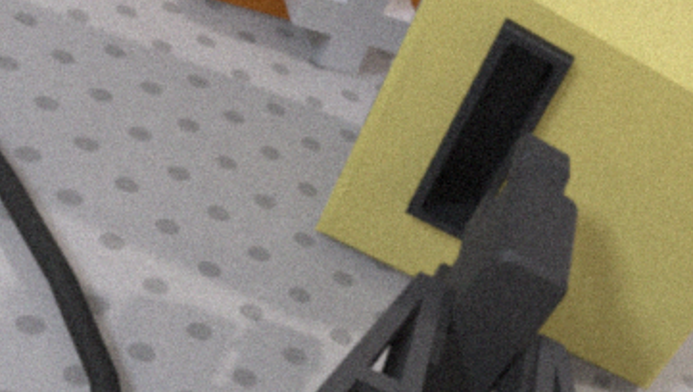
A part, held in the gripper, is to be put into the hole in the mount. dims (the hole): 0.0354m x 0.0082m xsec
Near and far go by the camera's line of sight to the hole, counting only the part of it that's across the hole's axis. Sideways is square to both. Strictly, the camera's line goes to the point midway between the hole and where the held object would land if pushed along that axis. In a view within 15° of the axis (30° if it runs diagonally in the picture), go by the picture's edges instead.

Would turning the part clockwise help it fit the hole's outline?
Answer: No.
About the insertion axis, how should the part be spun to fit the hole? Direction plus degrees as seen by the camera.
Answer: CCW 3°
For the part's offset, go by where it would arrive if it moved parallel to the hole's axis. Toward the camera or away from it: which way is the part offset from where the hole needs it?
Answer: Away
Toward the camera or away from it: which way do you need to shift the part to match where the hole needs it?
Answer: Toward
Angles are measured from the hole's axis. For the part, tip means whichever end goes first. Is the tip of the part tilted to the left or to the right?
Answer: The tip is tilted to the left.
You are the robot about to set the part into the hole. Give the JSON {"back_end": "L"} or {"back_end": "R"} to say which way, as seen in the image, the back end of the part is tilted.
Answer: {"back_end": "R"}
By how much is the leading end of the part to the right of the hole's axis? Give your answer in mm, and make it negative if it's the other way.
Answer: 5.9
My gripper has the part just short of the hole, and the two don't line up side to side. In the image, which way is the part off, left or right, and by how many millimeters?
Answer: Right, 5.9 mm
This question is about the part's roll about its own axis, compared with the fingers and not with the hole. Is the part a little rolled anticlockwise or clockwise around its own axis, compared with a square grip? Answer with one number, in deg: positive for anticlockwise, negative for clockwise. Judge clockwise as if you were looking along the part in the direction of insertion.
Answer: 1
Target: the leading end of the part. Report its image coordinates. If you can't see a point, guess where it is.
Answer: (499, 218)
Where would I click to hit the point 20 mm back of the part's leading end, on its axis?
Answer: (481, 296)
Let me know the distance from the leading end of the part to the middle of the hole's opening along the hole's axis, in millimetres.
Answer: 13.9
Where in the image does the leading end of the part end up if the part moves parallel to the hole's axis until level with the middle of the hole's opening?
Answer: (513, 174)
